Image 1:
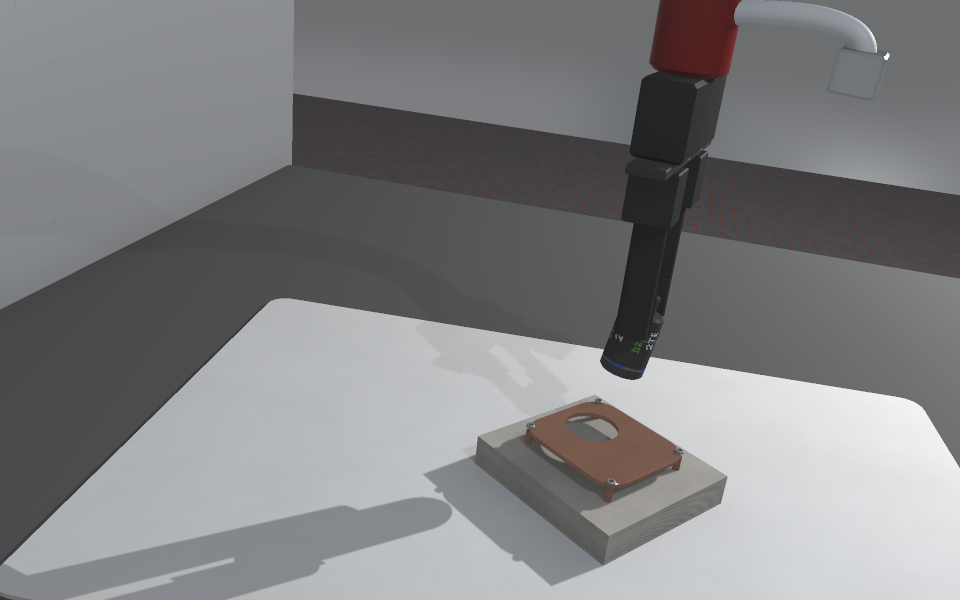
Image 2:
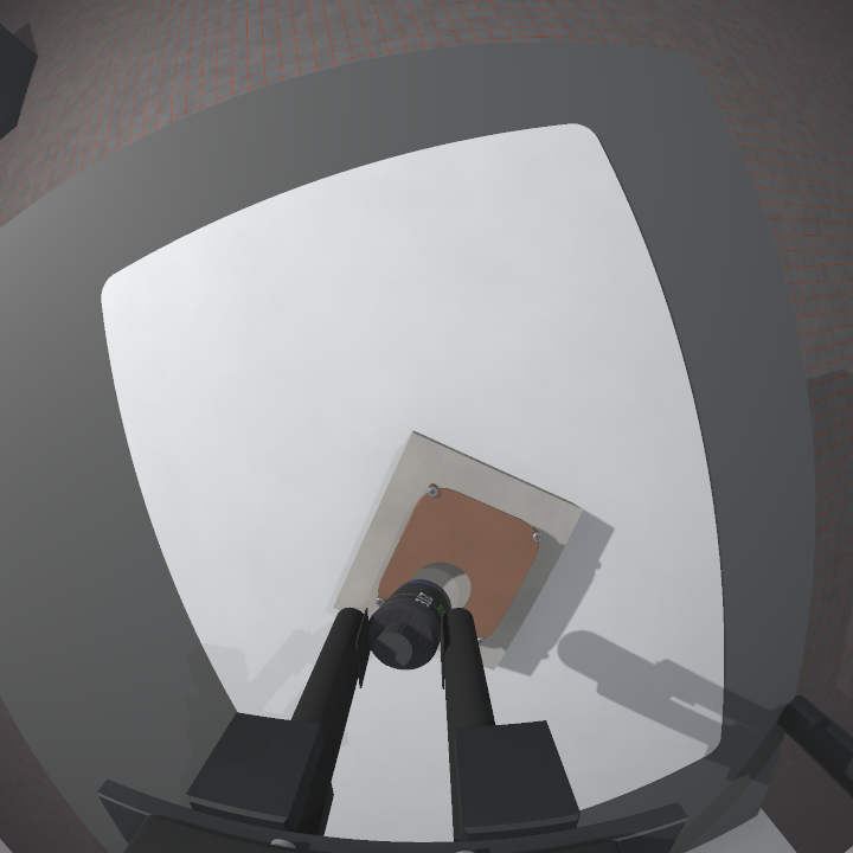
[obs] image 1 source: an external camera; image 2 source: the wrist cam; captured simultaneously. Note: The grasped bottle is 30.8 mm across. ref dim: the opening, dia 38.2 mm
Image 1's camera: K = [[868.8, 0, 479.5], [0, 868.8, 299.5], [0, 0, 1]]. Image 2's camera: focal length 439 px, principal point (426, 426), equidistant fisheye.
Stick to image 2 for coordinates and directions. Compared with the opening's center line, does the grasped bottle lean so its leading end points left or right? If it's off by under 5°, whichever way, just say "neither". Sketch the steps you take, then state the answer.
Leading end at (422, 607)
50 mm back along its center line: (397, 642)
If it were straight, that would be at (420, 659)
The difference has a component of 21.9 px left
At about 2.5 px/mm, that's 21.9 / 2.5 = 8.8 mm
Its rear end leans asin(8.8 / 50) = 10° that way, so its leading end points right
Final answer: right

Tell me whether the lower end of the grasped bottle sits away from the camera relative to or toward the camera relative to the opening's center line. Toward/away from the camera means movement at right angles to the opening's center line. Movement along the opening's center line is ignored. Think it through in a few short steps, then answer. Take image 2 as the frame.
Image 2: leading end at (422, 607), opening at (440, 591)
Image 1: leading end at (620, 370), opening at (591, 426)
Let g be the gap along the axis, d the offset away from image 2's camera, and s the offset to the right in image 2
s ≈ -10.1 mm
In image 2 it looks 7.7 mm out along the axis: 0.41 g + 0.91 d + 0.04 s = 7.7
In image 1 it looks 41.4 mm out along the axis: 0.86 g + 0.12 d - 0.49 s = 41.4
Solving: g = 43.9 mm, d = -10.9 mm
Final answer: toward

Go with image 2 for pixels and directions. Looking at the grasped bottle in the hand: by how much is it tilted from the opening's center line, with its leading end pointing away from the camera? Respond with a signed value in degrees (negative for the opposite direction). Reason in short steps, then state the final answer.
Leading end at (422, 607)
50 mm back along its center line: (397, 642)
If it were straight, that would be at (420, 659)
The difference has a component of 15.0 px toward the camera
At about 2.04 px/mm, that's 15.0 / 2.04 = 7.4 mm
Its rear end leans asin(7.4 / 50) = 9° that way, so its leading end points away from the camera
Final answer: 9

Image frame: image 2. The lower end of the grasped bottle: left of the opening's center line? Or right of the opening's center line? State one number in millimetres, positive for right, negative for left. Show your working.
Leading end at (422, 607), opening at (440, 591)
Gap along the axis ≈ 43.7 mm
Pushed straight in, it lands at (423, 575)
Its miss has a component of 16.9 px left
Scale that way ≈ 1.66 px/mm
Offset = 16.9 / 1.66 = 10.2 mm
Final answer: -10.2
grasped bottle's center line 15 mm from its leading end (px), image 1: (627, 351)
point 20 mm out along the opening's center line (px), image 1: (595, 402)
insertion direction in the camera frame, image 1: [-0.10, 0.91, 0.40]
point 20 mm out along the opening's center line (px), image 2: (441, 605)
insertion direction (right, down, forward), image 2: [0.00, -0.04, 1.00]
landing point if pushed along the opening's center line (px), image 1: (610, 424)
